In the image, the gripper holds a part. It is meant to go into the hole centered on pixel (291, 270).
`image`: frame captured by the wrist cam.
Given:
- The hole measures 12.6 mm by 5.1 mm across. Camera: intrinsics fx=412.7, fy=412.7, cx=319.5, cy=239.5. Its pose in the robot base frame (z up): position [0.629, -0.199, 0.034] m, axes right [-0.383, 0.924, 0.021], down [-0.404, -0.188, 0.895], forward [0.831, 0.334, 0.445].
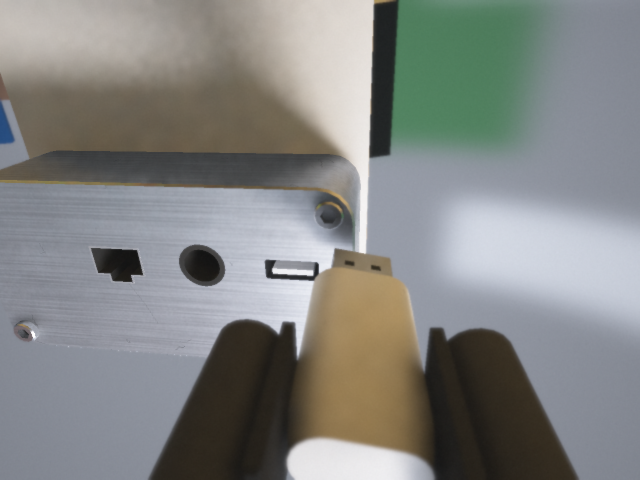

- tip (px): (360, 261)
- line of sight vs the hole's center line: 33°
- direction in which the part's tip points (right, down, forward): [0.09, -0.43, 0.90]
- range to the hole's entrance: 9.6 cm
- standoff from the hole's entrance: 4 mm
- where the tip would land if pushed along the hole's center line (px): (361, 253)

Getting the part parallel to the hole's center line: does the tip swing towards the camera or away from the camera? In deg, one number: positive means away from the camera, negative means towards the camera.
-1

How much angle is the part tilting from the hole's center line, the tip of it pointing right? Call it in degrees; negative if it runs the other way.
-2

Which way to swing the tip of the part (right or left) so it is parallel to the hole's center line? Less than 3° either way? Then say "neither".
neither

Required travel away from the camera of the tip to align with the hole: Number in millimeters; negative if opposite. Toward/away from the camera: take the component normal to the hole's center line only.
9

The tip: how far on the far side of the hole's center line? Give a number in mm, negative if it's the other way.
-9

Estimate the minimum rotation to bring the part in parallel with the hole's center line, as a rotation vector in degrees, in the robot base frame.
[0, 1, 3]

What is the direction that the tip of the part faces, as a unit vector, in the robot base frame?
[0.89, 0.46, 0.02]

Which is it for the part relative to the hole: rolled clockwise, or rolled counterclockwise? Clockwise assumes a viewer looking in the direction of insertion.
clockwise

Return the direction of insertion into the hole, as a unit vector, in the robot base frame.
[0.86, 0.50, 0.00]

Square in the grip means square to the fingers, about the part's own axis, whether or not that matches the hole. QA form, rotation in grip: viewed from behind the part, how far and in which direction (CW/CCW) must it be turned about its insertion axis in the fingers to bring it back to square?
10° CCW

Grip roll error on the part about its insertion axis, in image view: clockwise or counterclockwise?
clockwise

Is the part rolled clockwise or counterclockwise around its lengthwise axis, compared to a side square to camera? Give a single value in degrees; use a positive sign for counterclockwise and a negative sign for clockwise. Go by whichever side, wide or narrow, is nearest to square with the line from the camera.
-11
